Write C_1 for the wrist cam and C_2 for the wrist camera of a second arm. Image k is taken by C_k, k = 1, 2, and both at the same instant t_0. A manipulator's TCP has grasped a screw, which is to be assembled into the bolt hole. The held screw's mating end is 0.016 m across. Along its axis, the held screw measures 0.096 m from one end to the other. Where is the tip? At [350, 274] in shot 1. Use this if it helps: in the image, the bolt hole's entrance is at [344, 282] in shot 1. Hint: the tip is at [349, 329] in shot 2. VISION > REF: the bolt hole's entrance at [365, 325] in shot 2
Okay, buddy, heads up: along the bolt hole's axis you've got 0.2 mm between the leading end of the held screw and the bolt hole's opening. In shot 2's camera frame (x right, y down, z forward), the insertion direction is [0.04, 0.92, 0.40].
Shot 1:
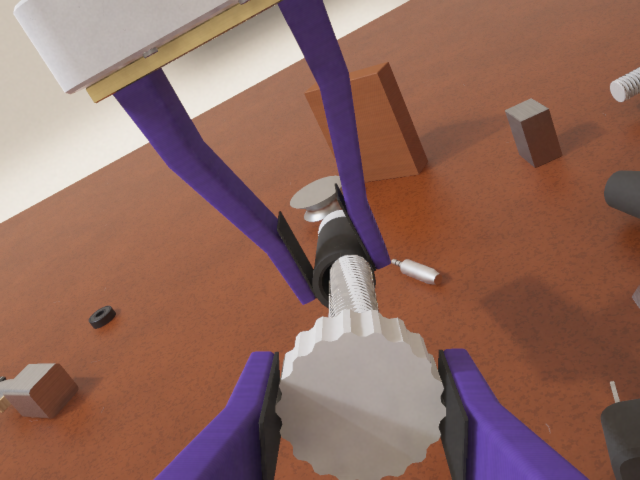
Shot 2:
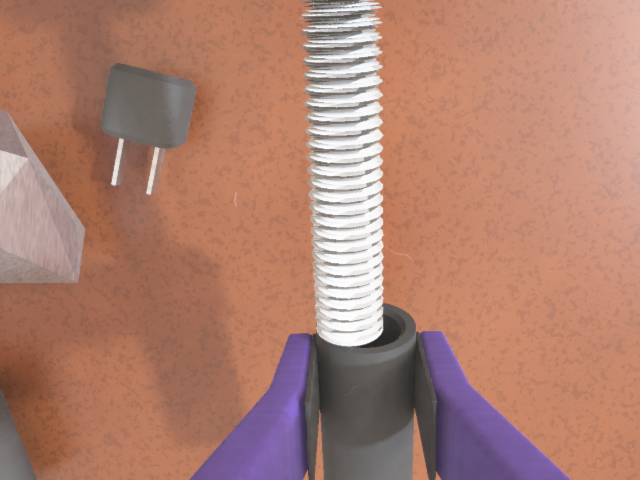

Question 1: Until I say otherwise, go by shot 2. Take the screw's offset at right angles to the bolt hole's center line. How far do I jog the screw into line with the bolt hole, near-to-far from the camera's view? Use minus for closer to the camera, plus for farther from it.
+2.0 mm
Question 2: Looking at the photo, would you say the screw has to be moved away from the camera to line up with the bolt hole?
Yes
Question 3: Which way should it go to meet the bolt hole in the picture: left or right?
Right
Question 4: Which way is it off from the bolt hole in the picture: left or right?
Left
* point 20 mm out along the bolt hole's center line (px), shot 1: [344, 301]
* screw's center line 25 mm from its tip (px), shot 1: [352, 298]
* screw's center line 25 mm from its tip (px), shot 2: [346, 230]
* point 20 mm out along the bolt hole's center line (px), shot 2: [364, 248]
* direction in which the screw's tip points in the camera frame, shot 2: [0.04, 0.92, 0.39]
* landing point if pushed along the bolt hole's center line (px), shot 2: [349, 330]
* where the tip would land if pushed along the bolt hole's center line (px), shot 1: [350, 274]
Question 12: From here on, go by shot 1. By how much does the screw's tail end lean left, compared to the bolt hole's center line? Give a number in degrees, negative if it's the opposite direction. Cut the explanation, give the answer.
-0.3
